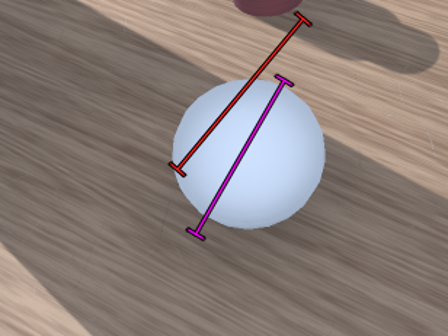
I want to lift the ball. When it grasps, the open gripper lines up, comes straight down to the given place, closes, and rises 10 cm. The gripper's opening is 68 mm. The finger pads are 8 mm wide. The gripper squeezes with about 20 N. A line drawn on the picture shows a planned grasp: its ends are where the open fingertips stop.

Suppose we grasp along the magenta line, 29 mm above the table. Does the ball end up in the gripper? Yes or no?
Yes
